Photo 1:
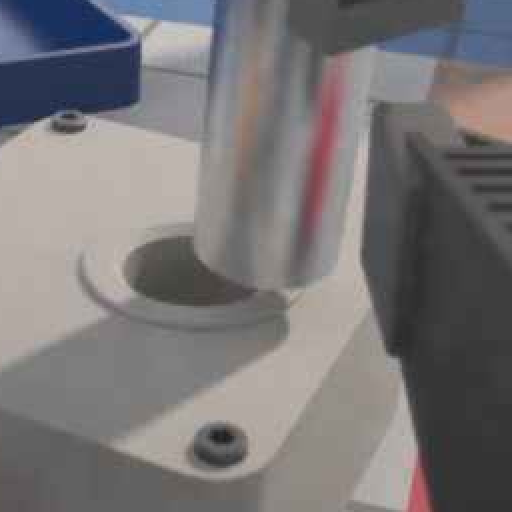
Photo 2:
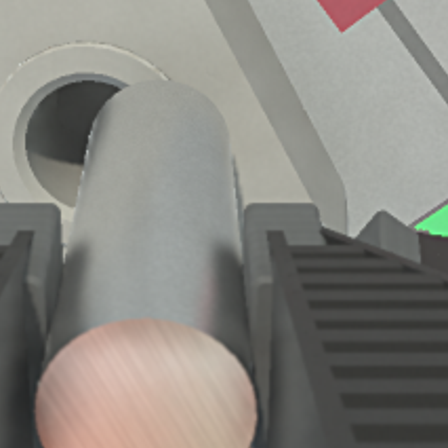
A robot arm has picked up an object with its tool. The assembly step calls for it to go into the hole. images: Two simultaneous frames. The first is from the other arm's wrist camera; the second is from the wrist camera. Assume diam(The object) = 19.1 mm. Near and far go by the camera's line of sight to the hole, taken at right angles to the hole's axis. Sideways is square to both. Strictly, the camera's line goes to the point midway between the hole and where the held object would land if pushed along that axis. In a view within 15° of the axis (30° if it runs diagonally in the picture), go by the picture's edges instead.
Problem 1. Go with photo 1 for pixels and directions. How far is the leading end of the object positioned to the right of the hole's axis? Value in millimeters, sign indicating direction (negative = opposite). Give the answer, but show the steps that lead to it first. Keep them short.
Tip at [265, 243], hole at [193, 262]
Gap along the axis ≈ 7.3 mm
Pushed straight in, it lands at [261, 291]
Its miss has a component of 70.0 px to the right
Scale that way ≈ 7.44 px/mm
Offset = 70.0 / 7.44 = 9.4 mm
Answer: 9.4
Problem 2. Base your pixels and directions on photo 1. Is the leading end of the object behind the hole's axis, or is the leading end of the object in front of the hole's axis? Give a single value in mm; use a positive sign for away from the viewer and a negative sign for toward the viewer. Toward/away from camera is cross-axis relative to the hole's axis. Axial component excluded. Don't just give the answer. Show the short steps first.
Photo 1: tip at [265, 243], hole at [193, 262]
Photo 2: tip at [159, 148], hole at [90, 151]
Let g be the gap along the axis, d the offset away from photo 1's camera, and s the offset to the right in photo 1
s ≈ 9.4 mm
In photo 1 it looks 2.9 mm out along the axis: 0.86 g + 0.51 d - 0.02 s = 2.9
In photo 2 it looks 7.8 mm across the axis (right is positive): -0.99 d + 0.16 s = 7.8
Solving: g = 7.4 mm, d = -6.4 mm
Answer: -6.4
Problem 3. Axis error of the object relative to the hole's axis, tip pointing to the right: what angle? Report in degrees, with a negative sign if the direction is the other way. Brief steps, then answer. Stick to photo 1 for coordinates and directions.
Tip at [265, 243]
20 mm back along its center line: [283, 110]
If it were straight, that would be at [278, 101]
The difference has a component of 5.4 px to the right
At about 8.26 px/mm, that's 5.4 / 8.26 = 0.7 mm
Its rear end leans asin(0.7 / 20) = 2° that way, so its tip points to the left
Answer: -2
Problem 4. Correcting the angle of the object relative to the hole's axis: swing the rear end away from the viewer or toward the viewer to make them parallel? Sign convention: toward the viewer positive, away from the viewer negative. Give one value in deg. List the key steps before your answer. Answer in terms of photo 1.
Tip at [265, 243]
20 mm back along its center line: [283, 110]
If it were straight, that would be at [278, 101]
The difference has a component of 7.5 px toward the viewer
At about 3.24 px/mm, that's 7.5 / 3.24 = 2.3 mm
Its rear end leans asin(2.3 / 20) = 7° that way, so its tip points away from the viewer
Answer: -7
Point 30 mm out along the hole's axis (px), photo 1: [205, 57]
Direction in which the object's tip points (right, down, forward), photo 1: [-0.06, 0.83, 0.55]
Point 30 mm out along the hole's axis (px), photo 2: [45, 228]
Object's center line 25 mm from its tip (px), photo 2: [155, 224]
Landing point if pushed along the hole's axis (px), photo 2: [166, 132]
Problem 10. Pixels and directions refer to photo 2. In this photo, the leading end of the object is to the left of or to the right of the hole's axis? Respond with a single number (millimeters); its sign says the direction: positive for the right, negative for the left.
8.3
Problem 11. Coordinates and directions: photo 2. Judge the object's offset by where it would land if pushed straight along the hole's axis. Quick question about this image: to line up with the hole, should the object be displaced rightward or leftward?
It should be displaced leftward.
